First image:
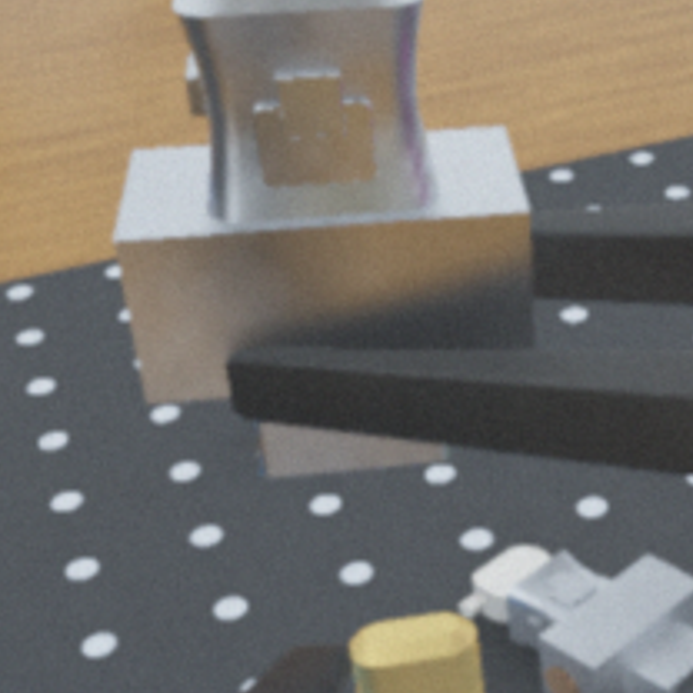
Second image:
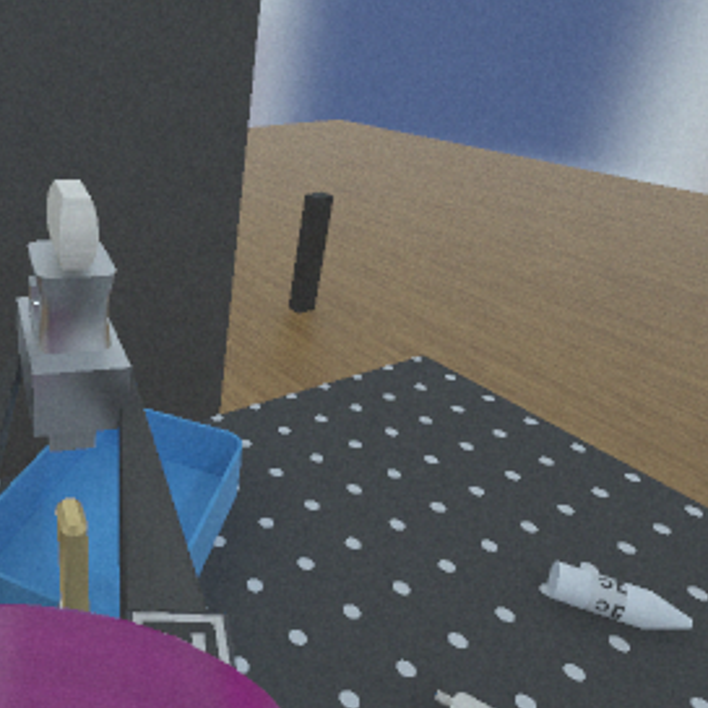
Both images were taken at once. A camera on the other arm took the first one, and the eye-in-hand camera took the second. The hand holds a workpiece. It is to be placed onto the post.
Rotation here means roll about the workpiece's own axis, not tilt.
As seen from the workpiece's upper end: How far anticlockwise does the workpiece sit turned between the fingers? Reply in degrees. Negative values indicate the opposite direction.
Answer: 12.9
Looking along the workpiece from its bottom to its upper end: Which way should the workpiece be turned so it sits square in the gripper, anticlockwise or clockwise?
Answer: anticlockwise
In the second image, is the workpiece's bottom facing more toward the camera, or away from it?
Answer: away
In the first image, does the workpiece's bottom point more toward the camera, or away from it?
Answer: away
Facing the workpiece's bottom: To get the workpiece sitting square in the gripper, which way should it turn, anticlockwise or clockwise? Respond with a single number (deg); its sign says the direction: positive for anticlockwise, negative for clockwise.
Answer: 12.9
